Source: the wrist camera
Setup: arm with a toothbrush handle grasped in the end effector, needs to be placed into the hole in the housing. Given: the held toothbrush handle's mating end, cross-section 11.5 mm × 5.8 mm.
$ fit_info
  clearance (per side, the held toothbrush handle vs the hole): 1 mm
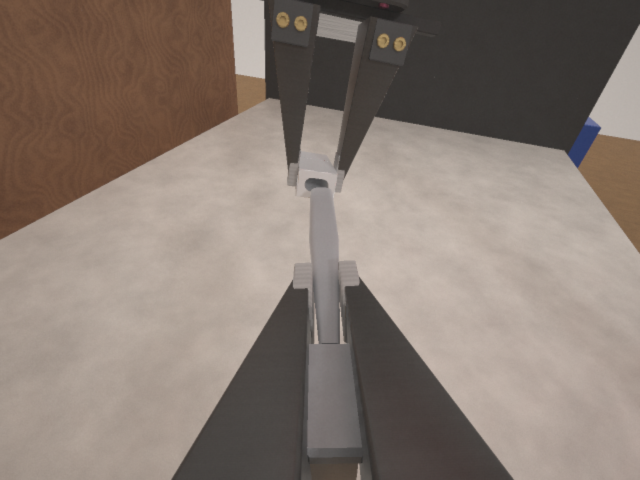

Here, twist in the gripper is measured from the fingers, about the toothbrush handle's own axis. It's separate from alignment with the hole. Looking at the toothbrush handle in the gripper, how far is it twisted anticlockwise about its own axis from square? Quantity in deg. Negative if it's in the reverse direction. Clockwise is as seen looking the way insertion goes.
-4
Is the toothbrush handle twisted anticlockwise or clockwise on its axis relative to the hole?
Anticlockwise
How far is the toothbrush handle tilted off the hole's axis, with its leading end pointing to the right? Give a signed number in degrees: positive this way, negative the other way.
5
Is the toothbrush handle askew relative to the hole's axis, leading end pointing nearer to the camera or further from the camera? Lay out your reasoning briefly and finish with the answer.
If it were straight, the toothbrush handle would be seen about 16° from end-on
It's seen about 20° from end-on
Its tail end leans 20 - 16 = 4° further from the camera, so its leading end points nearer to the camera
So: Nearer
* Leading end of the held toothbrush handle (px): x=321, y=190
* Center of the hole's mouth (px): x=316, y=185
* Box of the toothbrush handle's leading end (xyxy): [314, 187, 327, 193]
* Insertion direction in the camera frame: [-0.09, -0.40, 0.91]
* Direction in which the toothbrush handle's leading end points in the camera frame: [-0.01, -0.48, 0.88]
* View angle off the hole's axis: 15°
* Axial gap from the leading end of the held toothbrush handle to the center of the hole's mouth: 10.1 mm
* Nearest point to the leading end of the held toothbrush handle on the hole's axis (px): x=318, y=190
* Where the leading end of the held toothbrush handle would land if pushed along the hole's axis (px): x=319, y=185
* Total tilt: 6°
